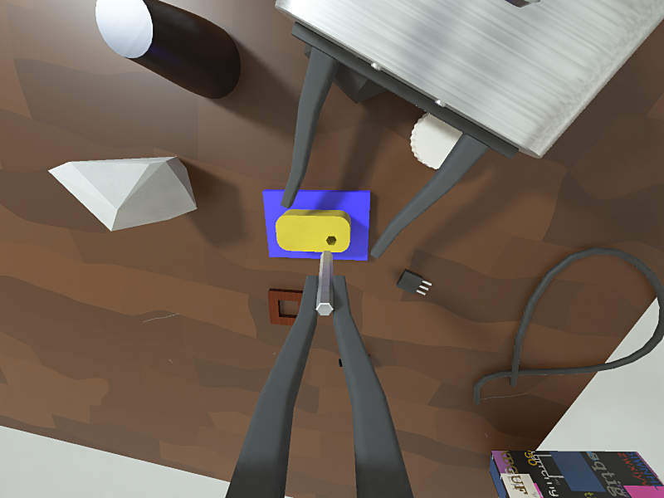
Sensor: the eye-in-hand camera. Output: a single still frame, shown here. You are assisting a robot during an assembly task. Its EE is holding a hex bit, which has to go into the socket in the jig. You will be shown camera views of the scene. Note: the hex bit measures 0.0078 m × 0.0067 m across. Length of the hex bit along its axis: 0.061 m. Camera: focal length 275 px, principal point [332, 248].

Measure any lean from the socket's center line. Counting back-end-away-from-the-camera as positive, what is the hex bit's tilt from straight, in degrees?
-2.0 degrees
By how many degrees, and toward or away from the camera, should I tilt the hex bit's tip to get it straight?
2.0 degrees, toward the camera.
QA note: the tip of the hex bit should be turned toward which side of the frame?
Right
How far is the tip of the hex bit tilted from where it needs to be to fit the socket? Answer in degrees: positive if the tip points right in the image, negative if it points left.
-6.0°
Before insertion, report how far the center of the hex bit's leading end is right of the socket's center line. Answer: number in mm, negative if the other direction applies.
0.0
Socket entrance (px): [331, 240]
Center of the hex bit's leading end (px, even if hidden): [326, 255]
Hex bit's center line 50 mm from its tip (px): [325, 296]
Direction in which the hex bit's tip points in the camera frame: [0.00, -0.38, 0.93]
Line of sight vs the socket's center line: 21.8 degrees
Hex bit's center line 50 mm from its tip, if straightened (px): [313, 296]
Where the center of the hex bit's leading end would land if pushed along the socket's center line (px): [331, 240]
